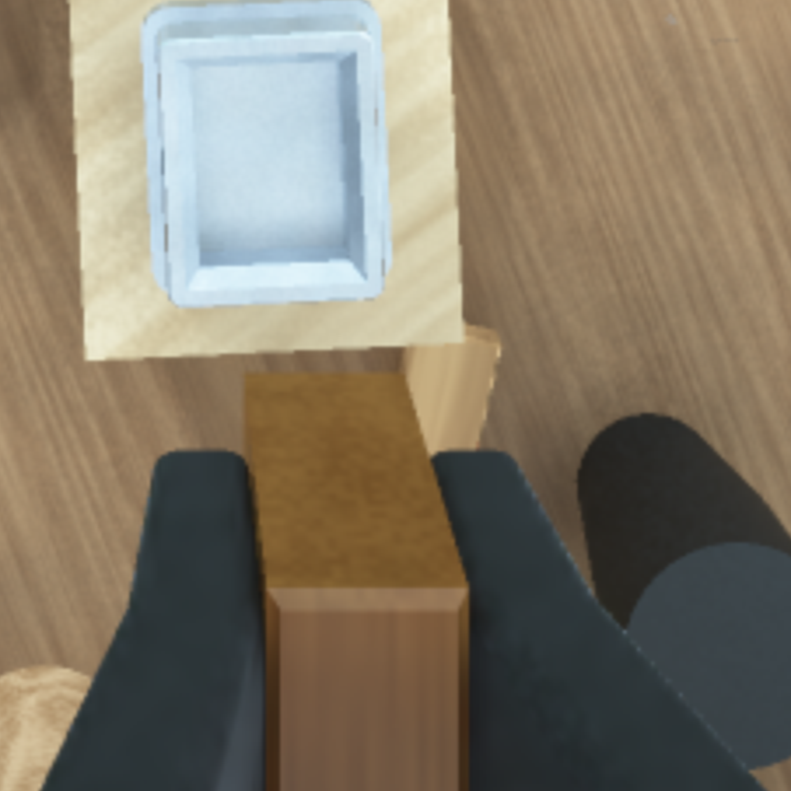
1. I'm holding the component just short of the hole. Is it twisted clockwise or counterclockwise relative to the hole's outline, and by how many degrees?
Clockwise, 3 degrees.

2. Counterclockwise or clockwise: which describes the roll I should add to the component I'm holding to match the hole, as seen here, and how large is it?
Counterclockwise, 3°.

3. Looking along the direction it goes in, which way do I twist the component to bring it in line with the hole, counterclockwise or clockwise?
Twist it 3° counterclockwise.

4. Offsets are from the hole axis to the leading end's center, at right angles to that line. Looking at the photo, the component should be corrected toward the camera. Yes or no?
Yes
